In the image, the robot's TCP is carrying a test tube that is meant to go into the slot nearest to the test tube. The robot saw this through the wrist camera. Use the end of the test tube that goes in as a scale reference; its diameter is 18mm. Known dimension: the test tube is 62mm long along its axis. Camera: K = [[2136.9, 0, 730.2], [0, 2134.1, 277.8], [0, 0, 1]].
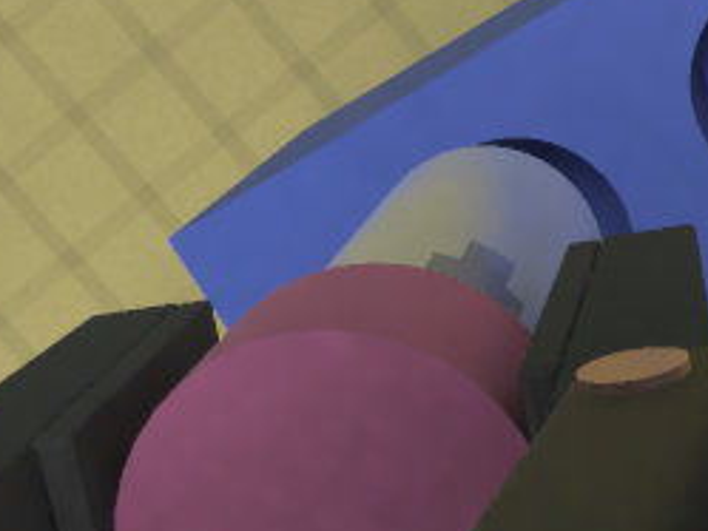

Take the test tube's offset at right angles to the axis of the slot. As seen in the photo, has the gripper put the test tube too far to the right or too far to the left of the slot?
It has put it too far to the left.
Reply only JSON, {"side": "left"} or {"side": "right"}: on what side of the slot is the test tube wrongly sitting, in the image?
{"side": "left"}
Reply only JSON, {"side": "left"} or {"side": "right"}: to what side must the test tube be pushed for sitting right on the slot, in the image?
{"side": "right"}
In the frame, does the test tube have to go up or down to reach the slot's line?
It has to go down in the frame.
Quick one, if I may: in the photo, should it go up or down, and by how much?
Down, 3 mm
